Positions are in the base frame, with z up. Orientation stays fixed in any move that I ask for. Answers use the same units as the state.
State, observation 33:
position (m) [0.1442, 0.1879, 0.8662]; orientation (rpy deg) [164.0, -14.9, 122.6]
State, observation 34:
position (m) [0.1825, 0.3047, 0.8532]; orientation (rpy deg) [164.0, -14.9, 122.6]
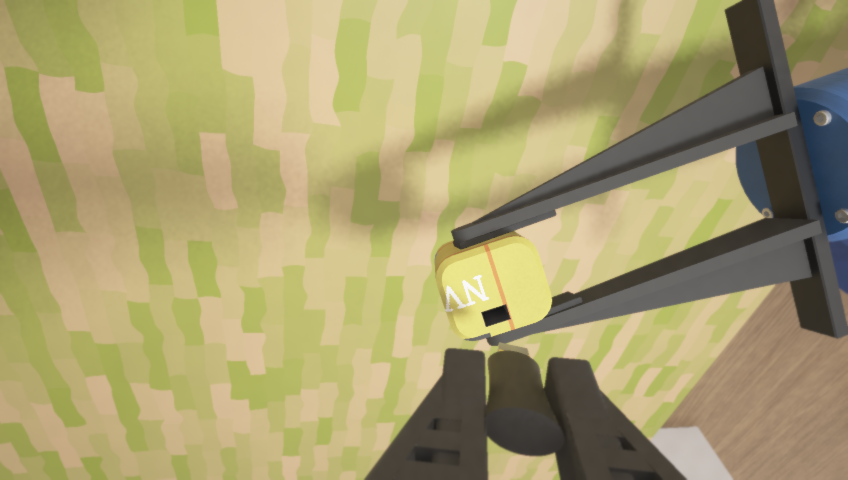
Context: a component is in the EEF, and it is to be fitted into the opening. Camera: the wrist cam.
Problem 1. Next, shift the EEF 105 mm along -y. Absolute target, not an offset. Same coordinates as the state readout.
[0.1825, 0.1997, 0.8532]

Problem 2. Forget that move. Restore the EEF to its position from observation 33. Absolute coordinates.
[0.1442, 0.1879, 0.8662]

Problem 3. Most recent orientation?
[164.0, -14.9, 122.6]
